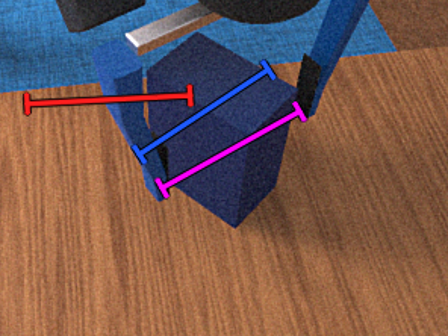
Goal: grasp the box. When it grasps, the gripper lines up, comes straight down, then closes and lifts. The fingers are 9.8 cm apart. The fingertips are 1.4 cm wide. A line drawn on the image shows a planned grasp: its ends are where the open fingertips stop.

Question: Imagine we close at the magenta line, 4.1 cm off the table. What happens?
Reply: It's held firmly, and lifts cleanly.
